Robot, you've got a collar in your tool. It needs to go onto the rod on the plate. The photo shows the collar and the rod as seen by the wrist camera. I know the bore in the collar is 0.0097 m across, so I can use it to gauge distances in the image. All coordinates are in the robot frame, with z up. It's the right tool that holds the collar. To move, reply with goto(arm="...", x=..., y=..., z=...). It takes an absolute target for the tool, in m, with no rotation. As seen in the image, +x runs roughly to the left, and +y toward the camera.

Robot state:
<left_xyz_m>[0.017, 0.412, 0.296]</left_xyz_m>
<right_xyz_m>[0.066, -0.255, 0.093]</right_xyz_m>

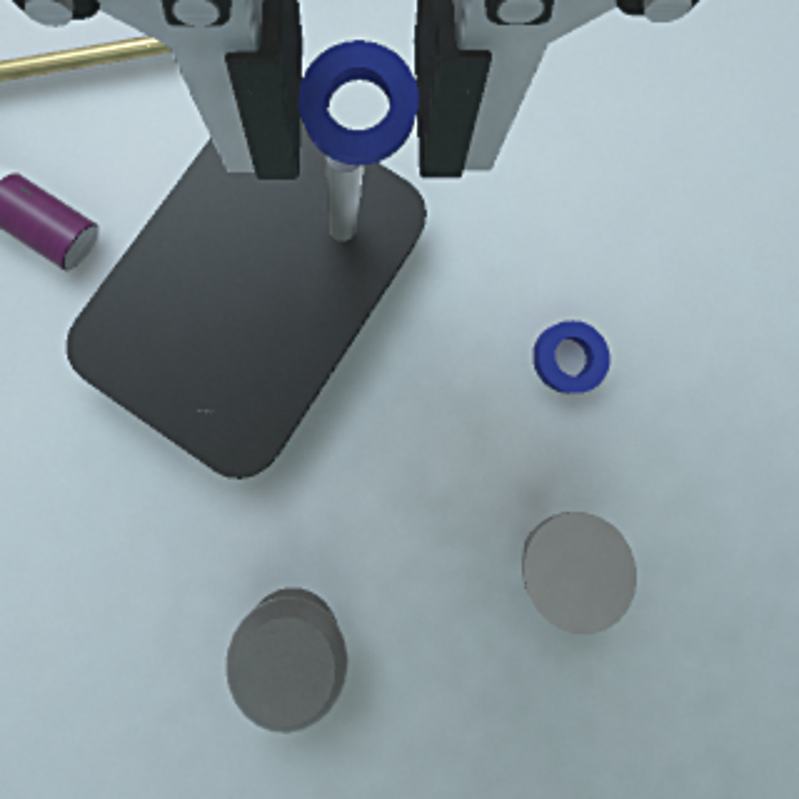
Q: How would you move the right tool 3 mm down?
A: goto(arm="right", x=0.066, y=-0.255, z=0.090)

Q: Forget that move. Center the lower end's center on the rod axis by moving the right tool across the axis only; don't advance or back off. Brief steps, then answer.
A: Now at [0.066, -0.255, 0.093]
Move by [0.002, 0.002, 0.000]
x: 0.066 + 0.002 = 0.068
y: -0.255 + 0.002 = -0.253
z: 0.093 + 0.000 = 0.093
So: goto(arm="right", x=0.068, y=-0.253, z=0.093)
